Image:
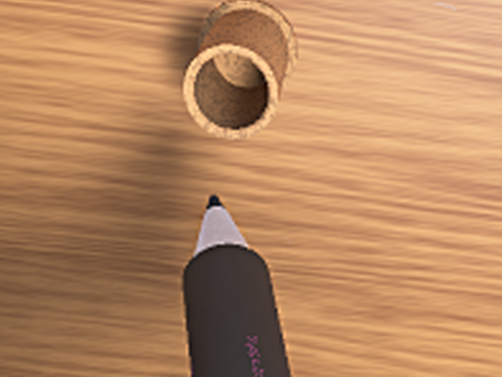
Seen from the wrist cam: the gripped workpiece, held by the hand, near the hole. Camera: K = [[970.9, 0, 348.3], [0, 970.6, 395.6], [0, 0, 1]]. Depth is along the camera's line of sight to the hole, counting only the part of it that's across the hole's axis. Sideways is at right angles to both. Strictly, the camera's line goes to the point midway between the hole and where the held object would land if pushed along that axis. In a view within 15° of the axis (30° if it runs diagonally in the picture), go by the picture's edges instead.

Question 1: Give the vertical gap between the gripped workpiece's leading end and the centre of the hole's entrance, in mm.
27.2
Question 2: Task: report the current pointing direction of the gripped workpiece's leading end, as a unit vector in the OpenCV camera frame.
[-0.18, -0.68, 0.72]
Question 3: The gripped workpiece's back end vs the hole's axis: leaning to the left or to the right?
right
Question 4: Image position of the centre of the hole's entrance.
[230, 93]
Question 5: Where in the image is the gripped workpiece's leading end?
[213, 197]
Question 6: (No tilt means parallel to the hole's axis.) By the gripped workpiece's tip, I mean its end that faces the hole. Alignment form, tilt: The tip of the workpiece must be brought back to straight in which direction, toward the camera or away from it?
The tip must be brought back 3° away from the camera.
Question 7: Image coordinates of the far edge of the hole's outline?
[218, 127]
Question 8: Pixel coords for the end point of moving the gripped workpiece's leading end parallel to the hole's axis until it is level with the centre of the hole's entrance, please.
[230, 150]
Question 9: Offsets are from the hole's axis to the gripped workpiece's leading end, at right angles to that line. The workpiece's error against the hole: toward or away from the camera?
Away
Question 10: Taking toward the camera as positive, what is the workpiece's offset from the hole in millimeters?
-12.5 mm
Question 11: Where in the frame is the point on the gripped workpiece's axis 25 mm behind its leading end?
[224, 268]
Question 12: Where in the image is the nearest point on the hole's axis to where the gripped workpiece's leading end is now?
[213, 135]
